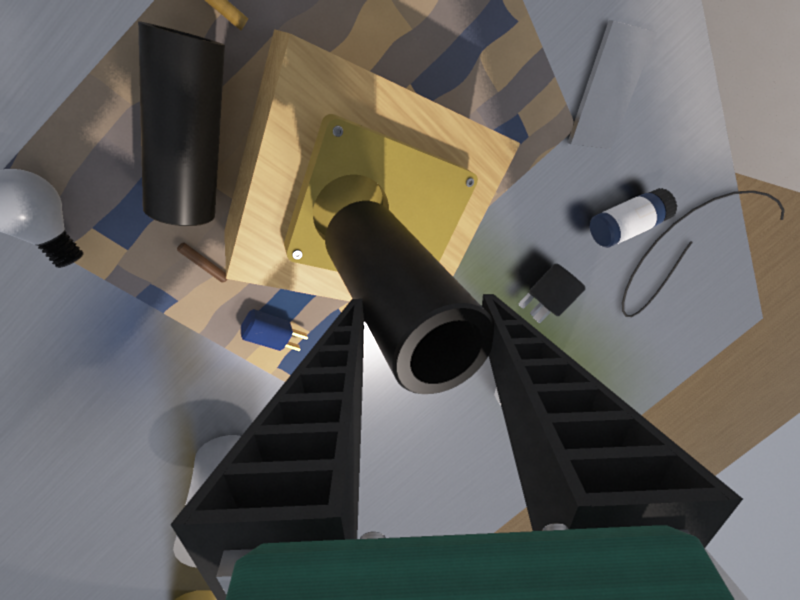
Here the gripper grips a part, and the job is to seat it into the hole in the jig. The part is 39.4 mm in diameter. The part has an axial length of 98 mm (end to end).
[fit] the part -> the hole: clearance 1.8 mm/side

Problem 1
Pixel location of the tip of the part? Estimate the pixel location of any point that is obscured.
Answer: (362, 237)

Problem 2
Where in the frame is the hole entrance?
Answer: (352, 213)

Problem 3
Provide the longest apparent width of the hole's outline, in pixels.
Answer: 78 px

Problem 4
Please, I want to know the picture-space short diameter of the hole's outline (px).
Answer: 72 px

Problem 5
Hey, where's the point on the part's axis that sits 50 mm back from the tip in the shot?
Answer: (397, 285)

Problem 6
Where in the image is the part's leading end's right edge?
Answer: (397, 231)

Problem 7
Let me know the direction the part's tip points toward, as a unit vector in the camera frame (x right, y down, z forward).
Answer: [-0.37, -0.52, 0.77]

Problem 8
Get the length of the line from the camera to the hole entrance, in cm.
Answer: 24.2 cm

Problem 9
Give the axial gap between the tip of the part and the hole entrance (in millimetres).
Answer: 20.6 mm

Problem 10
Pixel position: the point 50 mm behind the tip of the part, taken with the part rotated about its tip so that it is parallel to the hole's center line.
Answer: (393, 285)

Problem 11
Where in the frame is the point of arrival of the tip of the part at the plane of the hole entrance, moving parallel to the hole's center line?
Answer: (352, 222)

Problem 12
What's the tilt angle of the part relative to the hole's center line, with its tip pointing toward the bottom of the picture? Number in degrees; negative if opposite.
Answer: 0

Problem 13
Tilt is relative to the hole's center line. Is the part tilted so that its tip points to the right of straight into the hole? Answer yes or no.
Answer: no

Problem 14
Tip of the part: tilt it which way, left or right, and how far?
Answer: 2° to the right

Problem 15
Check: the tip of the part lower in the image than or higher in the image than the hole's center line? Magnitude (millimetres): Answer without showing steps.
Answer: Lower, 5.1 mm

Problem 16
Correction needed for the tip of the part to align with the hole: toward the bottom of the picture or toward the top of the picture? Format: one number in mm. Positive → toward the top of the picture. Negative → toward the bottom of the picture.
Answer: 5.1
